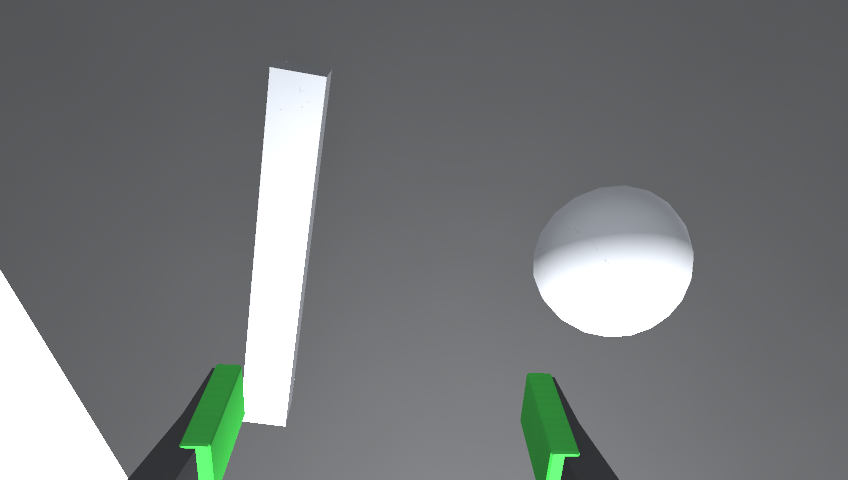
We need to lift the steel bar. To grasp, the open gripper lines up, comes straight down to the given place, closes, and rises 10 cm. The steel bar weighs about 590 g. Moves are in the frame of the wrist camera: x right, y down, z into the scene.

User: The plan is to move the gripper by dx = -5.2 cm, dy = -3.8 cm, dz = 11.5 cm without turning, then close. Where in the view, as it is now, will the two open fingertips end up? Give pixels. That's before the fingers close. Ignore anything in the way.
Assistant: (199, 246) and (369, 252)

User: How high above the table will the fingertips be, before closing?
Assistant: 1.0 cm

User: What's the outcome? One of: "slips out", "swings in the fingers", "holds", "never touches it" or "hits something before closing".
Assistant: holds
